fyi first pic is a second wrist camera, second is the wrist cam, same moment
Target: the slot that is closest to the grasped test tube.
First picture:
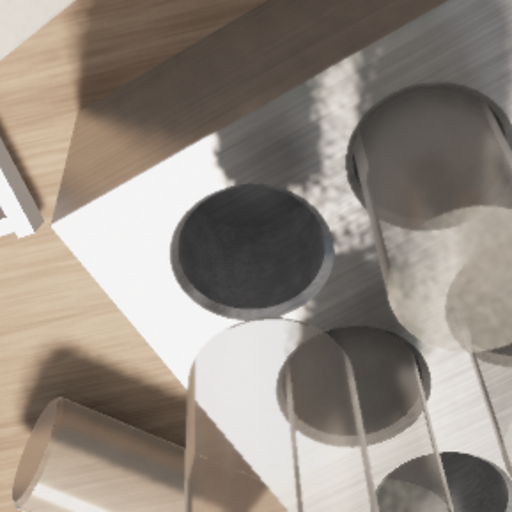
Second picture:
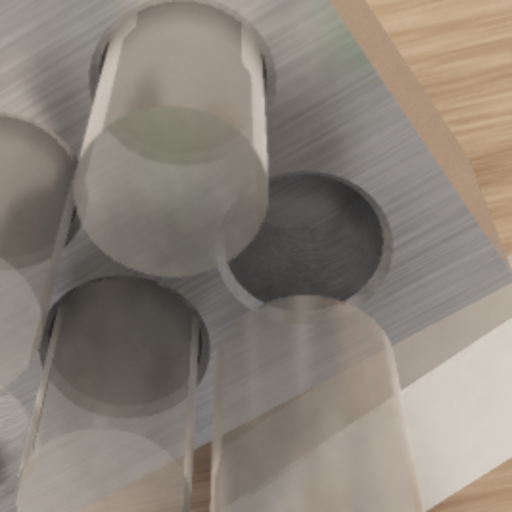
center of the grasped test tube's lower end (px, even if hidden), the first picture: [270, 381]
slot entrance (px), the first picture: [251, 254]
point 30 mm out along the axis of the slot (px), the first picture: [259, 391]
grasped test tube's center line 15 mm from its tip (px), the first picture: [276, 465]
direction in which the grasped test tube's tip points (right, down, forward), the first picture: [0.00, -0.36, 0.93]
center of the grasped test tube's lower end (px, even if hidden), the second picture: [304, 364]
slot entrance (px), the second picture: [304, 249]
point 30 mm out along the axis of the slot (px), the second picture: [317, 388]
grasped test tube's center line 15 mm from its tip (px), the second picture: [311, 455]
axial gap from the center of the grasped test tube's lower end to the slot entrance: 0.0270 m
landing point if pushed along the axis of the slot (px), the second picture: [293, 243]
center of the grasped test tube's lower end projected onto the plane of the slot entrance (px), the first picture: [261, 260]
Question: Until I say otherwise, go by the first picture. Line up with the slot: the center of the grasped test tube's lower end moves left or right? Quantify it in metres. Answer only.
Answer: left, 0.0015 m
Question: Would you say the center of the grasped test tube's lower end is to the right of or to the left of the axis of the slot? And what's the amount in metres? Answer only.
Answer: right, 0.0015 m
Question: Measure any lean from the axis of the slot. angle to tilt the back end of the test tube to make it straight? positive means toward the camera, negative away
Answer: -2°
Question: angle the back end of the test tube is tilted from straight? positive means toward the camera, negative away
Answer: +2°
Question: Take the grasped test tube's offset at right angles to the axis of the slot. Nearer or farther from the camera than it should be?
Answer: farther
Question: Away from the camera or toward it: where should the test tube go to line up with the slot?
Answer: Toward it
